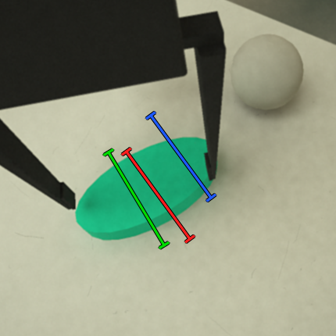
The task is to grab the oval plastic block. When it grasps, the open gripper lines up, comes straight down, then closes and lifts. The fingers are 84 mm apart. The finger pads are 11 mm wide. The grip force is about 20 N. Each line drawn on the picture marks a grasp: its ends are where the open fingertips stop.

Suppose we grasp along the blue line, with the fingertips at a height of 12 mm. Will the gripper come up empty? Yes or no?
No
